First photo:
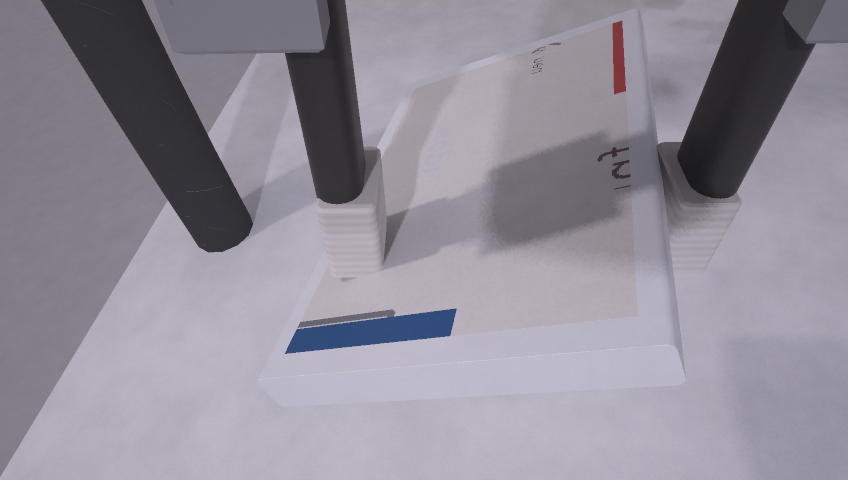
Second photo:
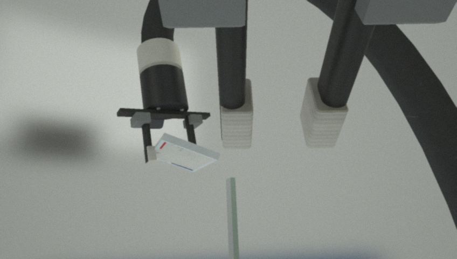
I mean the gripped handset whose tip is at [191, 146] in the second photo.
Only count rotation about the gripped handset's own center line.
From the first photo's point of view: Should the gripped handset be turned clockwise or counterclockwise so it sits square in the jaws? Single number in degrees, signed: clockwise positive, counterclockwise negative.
24
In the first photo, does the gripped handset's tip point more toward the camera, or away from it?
away
